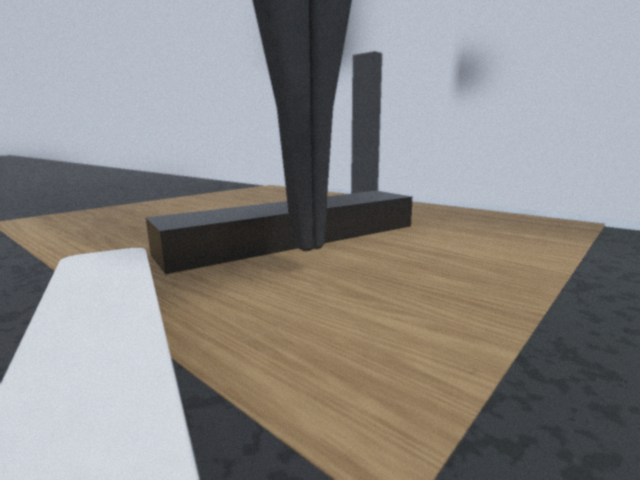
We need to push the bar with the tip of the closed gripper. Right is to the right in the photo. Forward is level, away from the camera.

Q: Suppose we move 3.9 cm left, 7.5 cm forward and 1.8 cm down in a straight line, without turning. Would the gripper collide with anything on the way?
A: Yes
